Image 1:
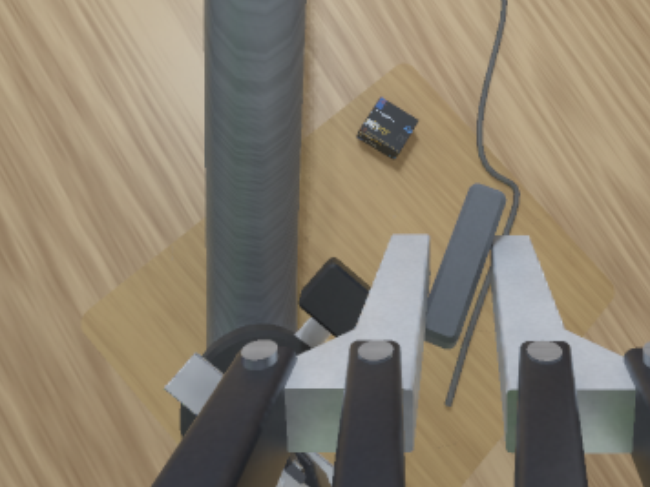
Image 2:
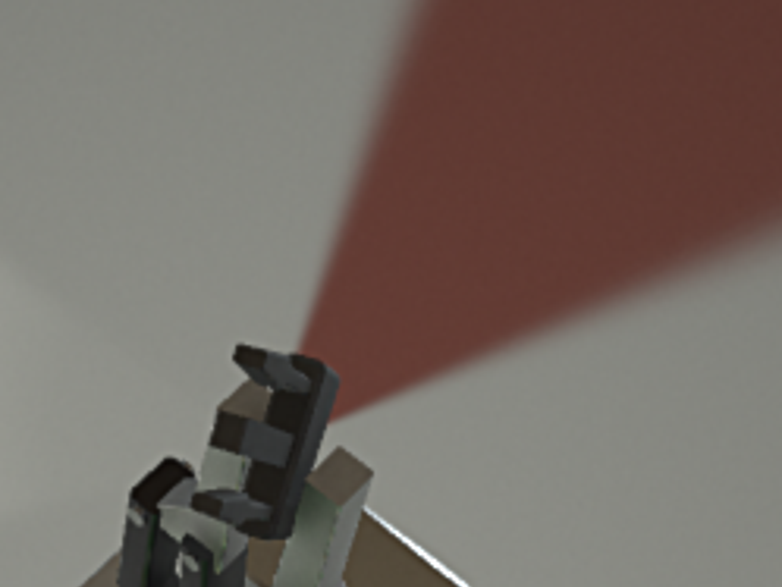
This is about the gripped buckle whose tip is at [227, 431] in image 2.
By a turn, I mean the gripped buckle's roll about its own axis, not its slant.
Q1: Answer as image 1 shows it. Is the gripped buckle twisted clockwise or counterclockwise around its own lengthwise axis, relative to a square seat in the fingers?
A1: Clockwise
